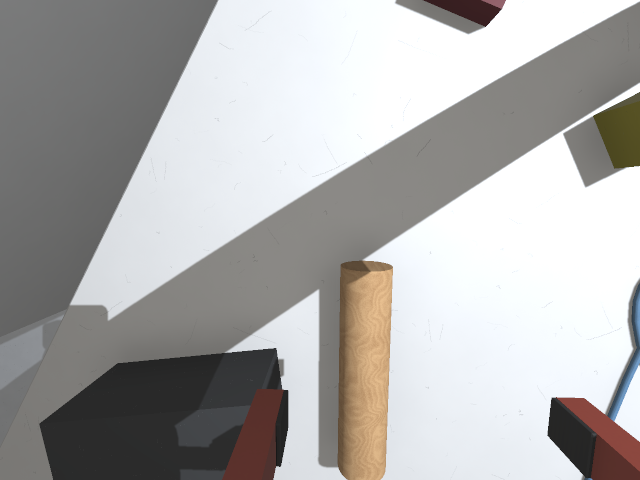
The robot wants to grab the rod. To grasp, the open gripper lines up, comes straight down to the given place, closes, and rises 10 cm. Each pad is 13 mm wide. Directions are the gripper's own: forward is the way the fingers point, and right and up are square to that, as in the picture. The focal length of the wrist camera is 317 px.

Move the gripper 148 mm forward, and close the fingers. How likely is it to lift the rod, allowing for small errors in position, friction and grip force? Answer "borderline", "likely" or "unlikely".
likely

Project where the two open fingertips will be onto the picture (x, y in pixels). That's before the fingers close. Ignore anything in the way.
(314, 283) and (417, 284)

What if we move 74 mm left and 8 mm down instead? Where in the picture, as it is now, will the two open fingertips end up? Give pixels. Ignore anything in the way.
(60, 425) and (305, 433)

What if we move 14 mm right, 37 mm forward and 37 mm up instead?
(334, 266) and (530, 269)

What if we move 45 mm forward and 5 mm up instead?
(301, 332) and (480, 336)

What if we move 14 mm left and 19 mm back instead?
(223, 457) and (544, 468)
